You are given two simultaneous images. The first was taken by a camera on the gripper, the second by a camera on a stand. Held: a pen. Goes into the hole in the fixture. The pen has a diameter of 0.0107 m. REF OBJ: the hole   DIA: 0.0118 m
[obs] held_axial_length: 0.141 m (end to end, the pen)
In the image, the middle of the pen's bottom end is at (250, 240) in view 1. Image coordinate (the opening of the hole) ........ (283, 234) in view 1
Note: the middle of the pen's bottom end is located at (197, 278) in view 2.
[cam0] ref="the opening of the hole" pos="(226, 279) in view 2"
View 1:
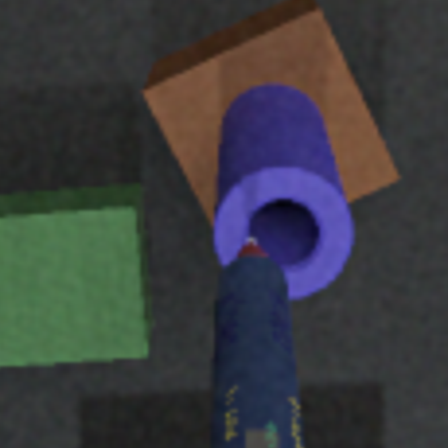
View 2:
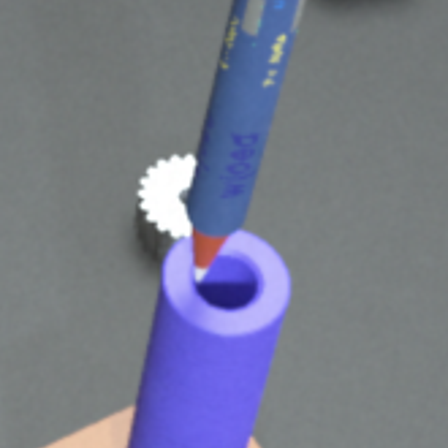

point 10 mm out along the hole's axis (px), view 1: (285, 252)
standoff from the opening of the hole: 2 mm
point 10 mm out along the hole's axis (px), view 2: (233, 248)

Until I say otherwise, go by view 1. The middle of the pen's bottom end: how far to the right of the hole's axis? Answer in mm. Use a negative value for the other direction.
-5

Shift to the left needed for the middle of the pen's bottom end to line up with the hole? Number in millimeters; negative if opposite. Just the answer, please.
-5
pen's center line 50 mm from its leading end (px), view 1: (254, 363)
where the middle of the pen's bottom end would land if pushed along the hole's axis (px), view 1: (250, 237)
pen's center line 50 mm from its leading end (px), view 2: (238, 120)
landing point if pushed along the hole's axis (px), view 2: (196, 282)
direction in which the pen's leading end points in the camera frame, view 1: [0.00, -0.52, 0.85]

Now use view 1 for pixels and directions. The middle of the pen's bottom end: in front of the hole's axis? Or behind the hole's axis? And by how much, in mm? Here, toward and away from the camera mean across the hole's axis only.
0 mm

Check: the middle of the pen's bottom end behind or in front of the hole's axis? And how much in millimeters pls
0 mm

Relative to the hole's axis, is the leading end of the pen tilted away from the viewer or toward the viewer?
toward

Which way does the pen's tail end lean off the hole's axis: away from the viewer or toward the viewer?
away

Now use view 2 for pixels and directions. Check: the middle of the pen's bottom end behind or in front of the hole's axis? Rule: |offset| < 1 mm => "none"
in front

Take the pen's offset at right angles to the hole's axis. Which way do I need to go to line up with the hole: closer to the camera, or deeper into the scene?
Deeper into the scene.

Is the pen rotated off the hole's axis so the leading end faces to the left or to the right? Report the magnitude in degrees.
left, 0.9 degrees
